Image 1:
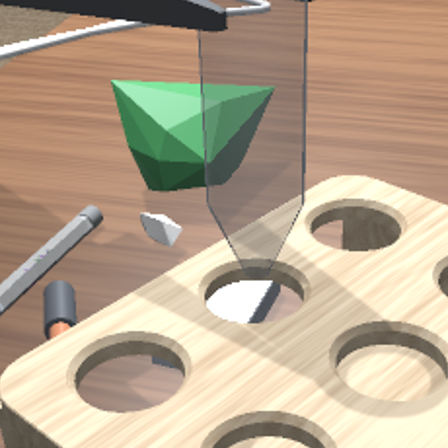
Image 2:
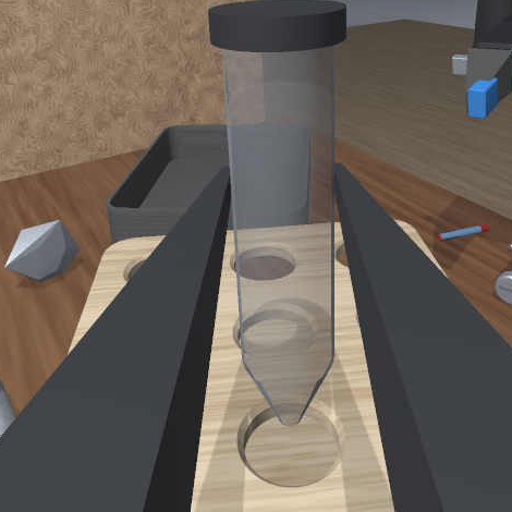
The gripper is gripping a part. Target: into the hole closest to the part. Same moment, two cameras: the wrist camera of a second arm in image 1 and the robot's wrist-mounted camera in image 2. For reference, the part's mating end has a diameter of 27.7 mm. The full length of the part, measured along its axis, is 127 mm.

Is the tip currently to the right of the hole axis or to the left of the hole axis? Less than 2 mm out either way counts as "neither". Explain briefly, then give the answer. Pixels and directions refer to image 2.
Tip at [289, 417], hole at [291, 436]
Gap along the axis ≈ 6.4 mm
Pushed straight in, it lands at [290, 433]
Its miss has a component of 0.8 px to the left
Scale that way ≈ 3.16 px/mm
Offset = 0.8 / 3.16 = 0.3 mm
Answer: neither

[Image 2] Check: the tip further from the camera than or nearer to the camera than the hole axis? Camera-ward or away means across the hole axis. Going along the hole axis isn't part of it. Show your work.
Image 2: tip at [289, 417], hole at [291, 436]
Image 1: tip at [257, 272], hole at [254, 289]
Let g be the gap along the axis, d the offset away from image 2's camera, and s the offset to the right in image 2
s ≈ -0.2 mm
In image 2 it looks 5.2 mm out along the axis: 0.67 g + 0.75 d = 5.2
In image 1 it looks 4.8 mm out along the axis: 0.82 g - 0.43 d - 0.38 s = 4.8
Solving: g = 6.4 mm, d = 1.2 mm
Answer: further
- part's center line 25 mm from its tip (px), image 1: [255, 199]
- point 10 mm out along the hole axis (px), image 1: [253, 261]
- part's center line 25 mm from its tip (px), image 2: [287, 352]
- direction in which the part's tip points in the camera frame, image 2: [0.03, 0.95, 0.32]
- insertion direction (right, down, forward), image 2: [0.03, 0.95, 0.32]
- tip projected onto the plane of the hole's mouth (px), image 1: [257, 290]
